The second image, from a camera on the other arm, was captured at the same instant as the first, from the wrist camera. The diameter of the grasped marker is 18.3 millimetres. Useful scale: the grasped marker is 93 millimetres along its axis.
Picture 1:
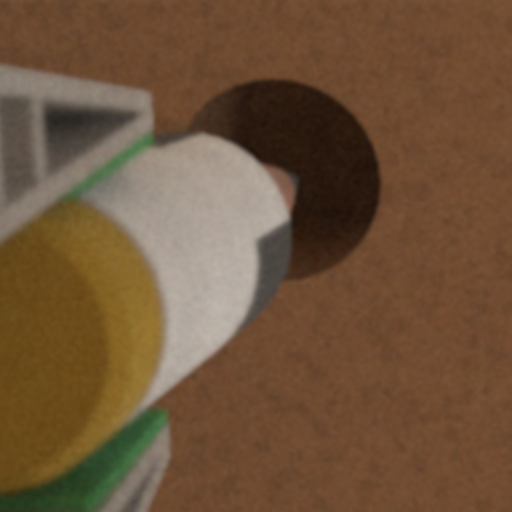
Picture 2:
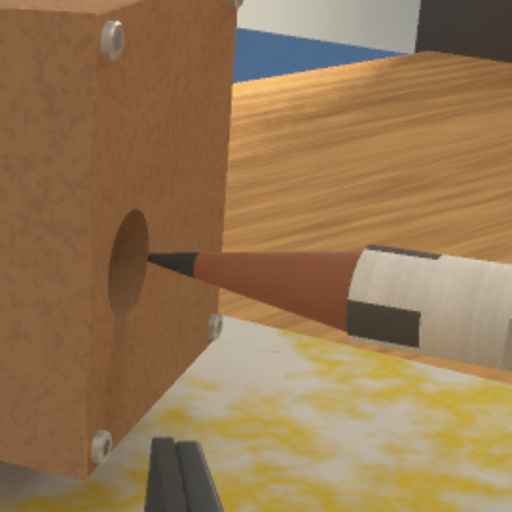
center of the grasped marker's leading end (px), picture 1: (289, 181)
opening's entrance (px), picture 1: (277, 181)
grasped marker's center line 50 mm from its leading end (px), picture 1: (164, 249)
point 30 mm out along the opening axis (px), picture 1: (206, 247)
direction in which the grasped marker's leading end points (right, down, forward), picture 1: [-0.01, -0.08, 1.00]
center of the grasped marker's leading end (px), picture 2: (149, 257)
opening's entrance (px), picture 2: (128, 264)
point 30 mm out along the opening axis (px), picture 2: (272, 285)
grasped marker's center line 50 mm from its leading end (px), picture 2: (397, 299)
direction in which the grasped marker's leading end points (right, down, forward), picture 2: [-0.83, -0.19, 0.52]
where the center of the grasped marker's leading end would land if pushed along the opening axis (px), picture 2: (127, 254)
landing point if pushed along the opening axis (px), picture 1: (299, 172)

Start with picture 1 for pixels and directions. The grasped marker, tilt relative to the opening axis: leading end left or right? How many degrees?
left, 1 degree

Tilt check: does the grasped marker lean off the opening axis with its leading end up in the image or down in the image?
down

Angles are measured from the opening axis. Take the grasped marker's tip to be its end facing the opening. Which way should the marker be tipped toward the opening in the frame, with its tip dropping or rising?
rising

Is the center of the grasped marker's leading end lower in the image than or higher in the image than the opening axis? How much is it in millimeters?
higher, 1 mm

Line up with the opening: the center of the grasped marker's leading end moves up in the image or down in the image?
down
